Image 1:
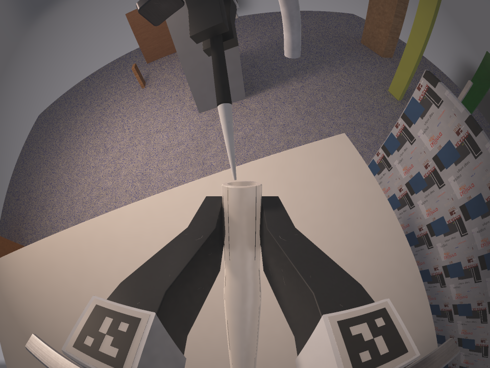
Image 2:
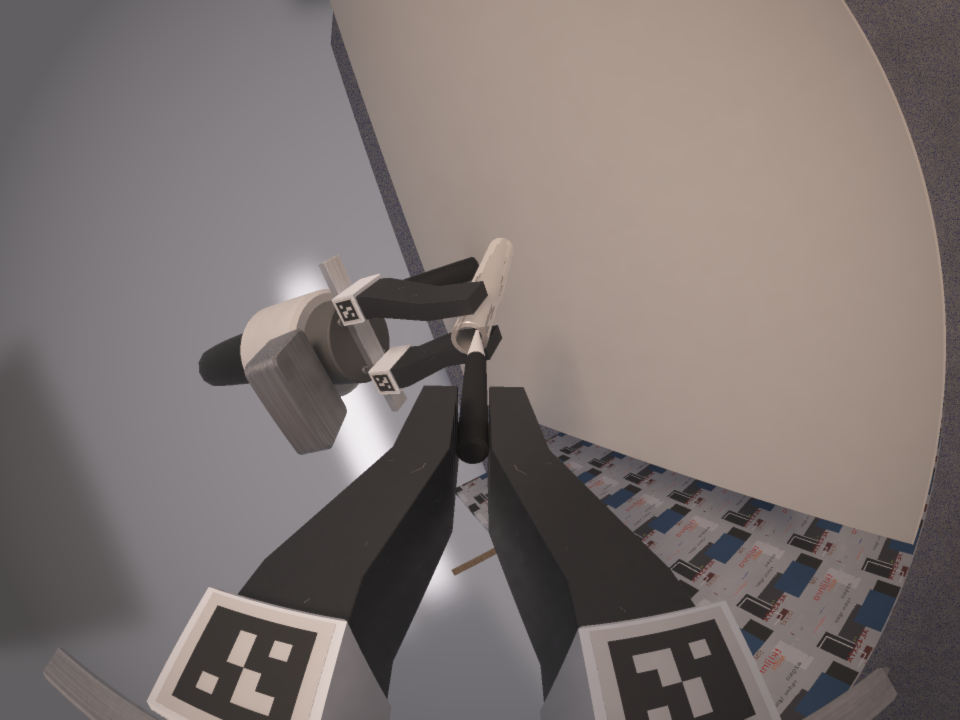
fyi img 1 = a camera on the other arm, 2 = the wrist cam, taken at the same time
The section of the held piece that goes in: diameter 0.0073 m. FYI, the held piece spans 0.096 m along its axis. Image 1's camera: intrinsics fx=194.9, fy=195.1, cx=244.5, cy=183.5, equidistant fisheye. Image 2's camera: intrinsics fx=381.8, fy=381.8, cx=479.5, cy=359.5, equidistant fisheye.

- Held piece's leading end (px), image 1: (235, 180)
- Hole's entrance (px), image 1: (242, 183)
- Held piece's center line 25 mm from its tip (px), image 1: (227, 129)
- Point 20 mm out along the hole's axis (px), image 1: (241, 137)
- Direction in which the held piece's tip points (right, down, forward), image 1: [0.15, 0.99, -0.04]
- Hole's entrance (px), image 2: (469, 338)
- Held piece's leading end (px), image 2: (477, 331)
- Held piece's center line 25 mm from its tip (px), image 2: (476, 349)
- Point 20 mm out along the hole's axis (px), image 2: (461, 361)
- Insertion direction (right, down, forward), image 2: [0.15, -0.53, 0.84]
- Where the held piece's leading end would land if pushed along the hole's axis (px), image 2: (477, 330)
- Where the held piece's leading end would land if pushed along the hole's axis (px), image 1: (235, 181)

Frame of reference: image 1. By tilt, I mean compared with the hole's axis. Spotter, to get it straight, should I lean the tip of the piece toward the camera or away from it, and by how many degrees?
Away from the camera, 12°

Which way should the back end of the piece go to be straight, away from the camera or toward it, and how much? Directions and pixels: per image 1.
Toward the camera, 12 degrees.

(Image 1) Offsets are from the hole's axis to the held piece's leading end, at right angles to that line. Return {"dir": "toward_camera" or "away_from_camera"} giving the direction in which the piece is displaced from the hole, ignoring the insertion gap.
{"dir": "away_from_camera"}

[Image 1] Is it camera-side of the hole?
No.

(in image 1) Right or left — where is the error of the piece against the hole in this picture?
Left
